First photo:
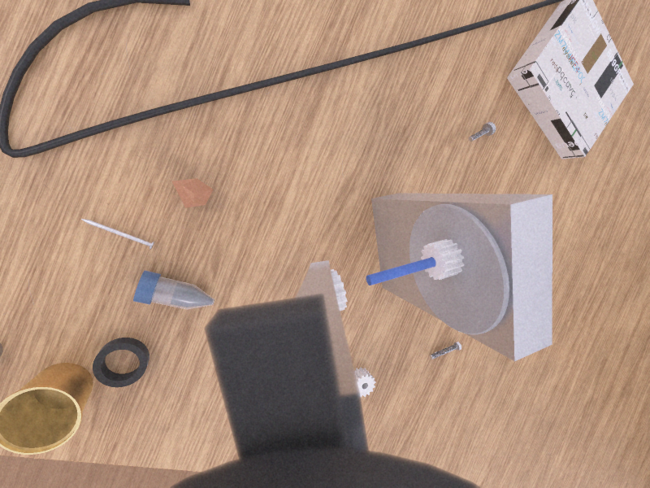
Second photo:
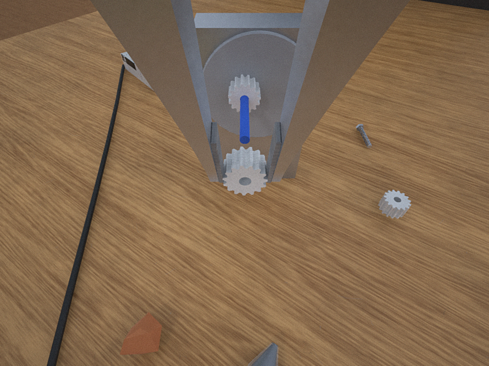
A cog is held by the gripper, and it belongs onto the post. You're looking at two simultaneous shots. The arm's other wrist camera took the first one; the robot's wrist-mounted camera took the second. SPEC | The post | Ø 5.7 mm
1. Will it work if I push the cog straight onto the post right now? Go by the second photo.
Yes. It's lined up and straight, so guide it straight on.
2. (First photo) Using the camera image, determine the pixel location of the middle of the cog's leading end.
(338, 289)
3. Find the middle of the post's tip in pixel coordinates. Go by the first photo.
(368, 280)
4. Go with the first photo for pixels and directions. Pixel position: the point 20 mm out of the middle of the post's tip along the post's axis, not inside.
(334, 290)
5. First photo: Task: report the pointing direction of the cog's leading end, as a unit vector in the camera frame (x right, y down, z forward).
[0.93, -0.22, 0.30]
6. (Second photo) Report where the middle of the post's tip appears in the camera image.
(244, 140)
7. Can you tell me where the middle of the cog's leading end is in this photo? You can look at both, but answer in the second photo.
(244, 162)
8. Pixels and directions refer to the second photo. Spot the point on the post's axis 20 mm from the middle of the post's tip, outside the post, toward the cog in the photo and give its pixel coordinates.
(244, 165)
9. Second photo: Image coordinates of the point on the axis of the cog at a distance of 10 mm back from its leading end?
(245, 176)
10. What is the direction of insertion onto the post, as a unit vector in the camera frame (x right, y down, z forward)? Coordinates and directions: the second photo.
[0.00, -0.75, 0.66]
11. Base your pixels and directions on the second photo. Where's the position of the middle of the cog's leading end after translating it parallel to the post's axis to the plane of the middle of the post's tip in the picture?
(244, 140)
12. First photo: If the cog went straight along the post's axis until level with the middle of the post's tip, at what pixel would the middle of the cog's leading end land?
(368, 280)
